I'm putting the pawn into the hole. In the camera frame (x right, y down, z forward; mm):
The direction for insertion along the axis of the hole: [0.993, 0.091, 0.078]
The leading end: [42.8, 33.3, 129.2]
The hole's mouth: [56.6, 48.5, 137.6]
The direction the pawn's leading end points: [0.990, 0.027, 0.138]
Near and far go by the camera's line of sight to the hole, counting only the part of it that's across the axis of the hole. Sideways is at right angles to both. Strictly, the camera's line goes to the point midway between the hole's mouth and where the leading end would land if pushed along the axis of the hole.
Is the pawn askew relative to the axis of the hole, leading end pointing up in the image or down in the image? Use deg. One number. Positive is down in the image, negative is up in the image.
-4

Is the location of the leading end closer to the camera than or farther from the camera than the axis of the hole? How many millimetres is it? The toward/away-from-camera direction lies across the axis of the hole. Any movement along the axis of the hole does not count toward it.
11 mm closer

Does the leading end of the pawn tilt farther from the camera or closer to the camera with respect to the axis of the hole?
Farther

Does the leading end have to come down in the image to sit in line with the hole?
Yes
